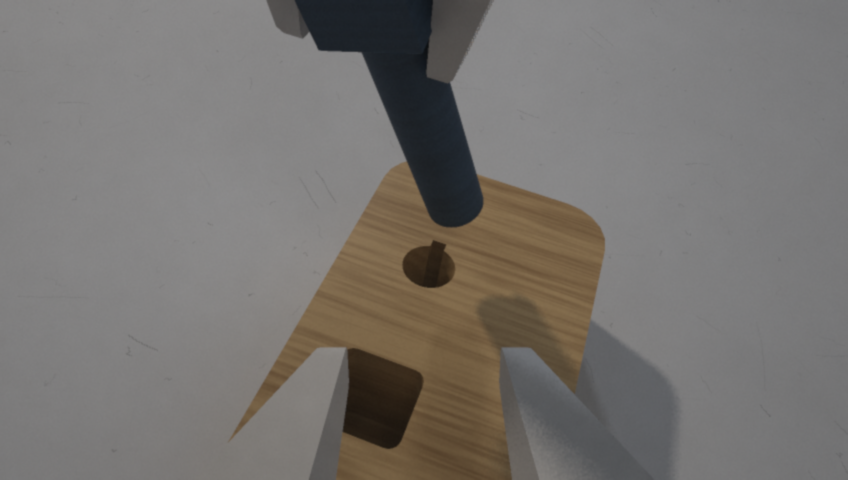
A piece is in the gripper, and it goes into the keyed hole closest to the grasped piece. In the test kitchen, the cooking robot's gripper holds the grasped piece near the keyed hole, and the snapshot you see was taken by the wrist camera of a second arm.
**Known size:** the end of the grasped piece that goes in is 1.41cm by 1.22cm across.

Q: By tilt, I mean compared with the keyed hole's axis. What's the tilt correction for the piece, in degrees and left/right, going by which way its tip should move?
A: 19° left
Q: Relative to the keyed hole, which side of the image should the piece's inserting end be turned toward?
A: Left
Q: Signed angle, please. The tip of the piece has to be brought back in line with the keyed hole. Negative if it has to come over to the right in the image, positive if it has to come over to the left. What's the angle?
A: 19°
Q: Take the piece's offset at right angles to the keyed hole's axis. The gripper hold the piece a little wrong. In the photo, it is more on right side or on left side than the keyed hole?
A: Right side
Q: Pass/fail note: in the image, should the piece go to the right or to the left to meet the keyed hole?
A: To the left
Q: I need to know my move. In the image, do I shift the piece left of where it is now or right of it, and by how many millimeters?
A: Left of it, 2.9 mm
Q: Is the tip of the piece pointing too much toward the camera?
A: No
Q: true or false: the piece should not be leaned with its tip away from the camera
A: true
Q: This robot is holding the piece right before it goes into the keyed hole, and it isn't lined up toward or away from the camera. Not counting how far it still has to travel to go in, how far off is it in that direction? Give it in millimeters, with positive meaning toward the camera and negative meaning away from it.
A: -2.4 mm
